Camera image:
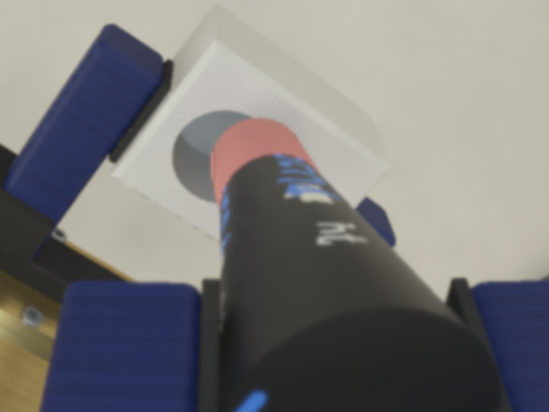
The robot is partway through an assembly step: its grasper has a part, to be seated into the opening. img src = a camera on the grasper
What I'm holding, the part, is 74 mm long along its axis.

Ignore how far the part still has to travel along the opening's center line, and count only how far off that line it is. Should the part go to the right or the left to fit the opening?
It should go to the left.

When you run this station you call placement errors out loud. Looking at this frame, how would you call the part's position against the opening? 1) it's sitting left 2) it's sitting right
2

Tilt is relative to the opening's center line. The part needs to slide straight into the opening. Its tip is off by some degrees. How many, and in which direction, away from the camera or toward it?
10 degrees, away from the camera.

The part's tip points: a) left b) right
a
